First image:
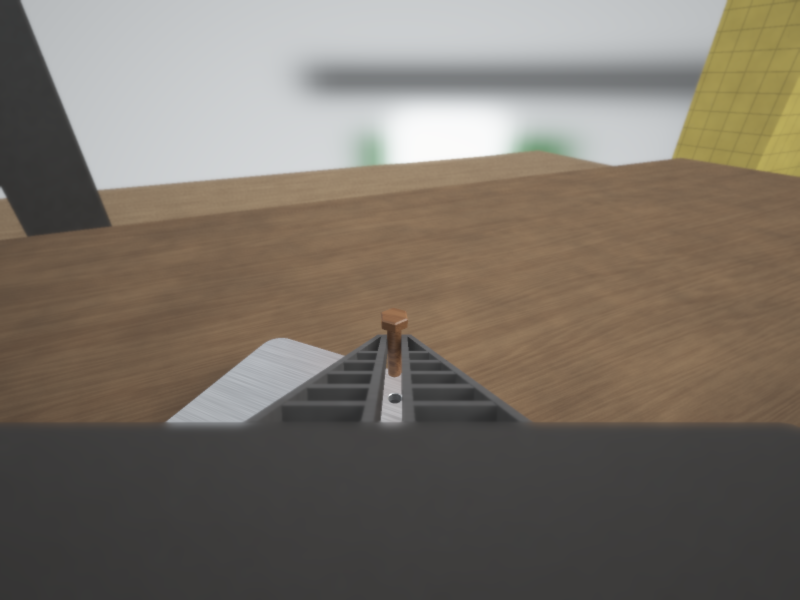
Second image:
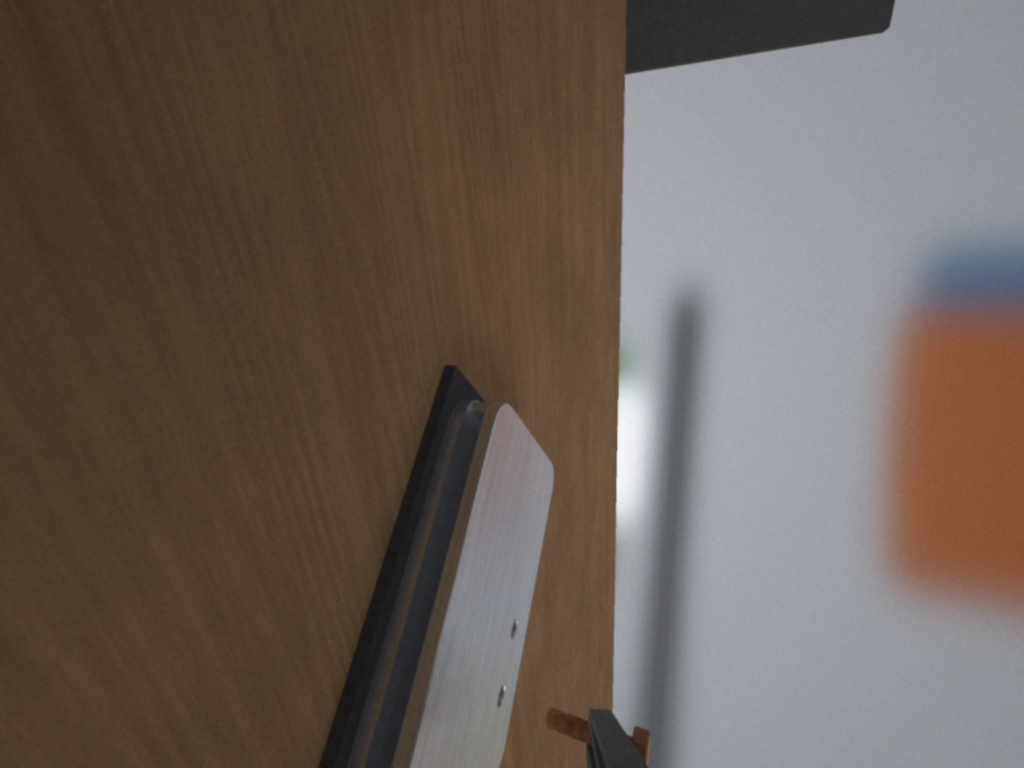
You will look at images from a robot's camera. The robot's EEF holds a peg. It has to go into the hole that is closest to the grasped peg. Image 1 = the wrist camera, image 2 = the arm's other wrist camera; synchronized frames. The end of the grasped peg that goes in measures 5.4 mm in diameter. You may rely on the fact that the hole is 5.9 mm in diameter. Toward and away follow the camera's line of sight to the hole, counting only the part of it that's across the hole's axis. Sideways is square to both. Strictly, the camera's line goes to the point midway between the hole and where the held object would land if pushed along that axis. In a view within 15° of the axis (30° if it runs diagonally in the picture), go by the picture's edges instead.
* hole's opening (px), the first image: (395, 398)
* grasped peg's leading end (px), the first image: (394, 373)
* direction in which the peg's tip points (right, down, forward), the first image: [0.00, 0.84, 0.54]
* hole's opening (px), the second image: (501, 696)
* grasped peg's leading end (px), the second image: (547, 717)
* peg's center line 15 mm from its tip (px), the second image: (596, 735)
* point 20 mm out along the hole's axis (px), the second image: (562, 716)
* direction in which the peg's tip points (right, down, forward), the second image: [-0.92, -0.07, 0.39]
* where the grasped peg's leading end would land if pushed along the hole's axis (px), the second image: (498, 700)
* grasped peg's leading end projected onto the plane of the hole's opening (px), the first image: (394, 401)
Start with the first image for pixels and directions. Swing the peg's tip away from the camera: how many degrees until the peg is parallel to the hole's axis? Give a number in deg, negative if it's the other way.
-2
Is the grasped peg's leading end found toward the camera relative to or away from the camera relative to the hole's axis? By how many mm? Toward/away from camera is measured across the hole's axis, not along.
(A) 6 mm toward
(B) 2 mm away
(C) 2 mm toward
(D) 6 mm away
C
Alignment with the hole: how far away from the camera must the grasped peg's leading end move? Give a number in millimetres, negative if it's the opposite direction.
2
